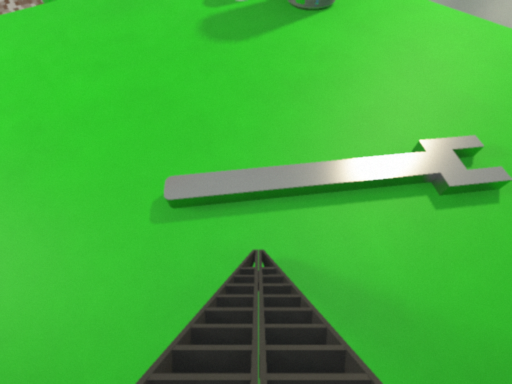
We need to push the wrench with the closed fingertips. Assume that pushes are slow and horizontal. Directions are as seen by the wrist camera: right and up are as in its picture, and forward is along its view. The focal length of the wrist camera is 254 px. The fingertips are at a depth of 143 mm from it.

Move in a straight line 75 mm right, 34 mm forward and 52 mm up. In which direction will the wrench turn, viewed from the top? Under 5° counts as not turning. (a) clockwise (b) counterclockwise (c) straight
c

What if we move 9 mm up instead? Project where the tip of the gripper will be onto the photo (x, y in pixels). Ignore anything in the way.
(258, 239)
